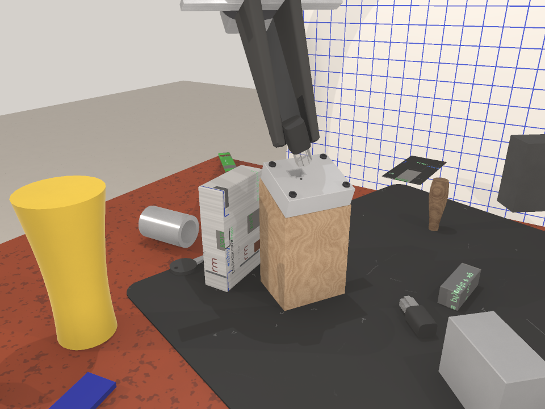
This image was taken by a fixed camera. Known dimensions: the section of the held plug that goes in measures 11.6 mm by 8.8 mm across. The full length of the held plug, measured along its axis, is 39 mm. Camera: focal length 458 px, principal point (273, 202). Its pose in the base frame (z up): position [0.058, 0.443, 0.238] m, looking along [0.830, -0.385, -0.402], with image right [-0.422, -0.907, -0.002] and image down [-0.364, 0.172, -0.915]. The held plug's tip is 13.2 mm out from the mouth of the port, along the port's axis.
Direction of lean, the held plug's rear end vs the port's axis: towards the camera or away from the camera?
towards
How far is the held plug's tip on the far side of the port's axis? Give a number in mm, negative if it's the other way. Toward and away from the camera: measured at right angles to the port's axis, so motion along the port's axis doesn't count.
-3
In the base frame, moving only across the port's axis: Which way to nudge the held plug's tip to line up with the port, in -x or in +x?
+x
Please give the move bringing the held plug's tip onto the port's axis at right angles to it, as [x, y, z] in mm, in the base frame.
[4.2, 2.1, 1.5]
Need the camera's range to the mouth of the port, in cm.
36.9 cm
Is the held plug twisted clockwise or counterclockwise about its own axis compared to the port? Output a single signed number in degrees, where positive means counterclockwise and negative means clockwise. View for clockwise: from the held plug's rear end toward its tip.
0
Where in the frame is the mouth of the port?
(296, 172)
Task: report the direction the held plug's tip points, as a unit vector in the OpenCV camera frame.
[0.26, 0.69, 0.68]
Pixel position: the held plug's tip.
(304, 162)
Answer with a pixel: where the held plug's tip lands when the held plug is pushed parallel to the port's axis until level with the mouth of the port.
(301, 175)
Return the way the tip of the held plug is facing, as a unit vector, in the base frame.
[0.20, -0.38, -0.90]
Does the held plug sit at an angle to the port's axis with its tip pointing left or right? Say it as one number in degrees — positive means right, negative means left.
22
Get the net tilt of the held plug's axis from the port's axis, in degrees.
23°
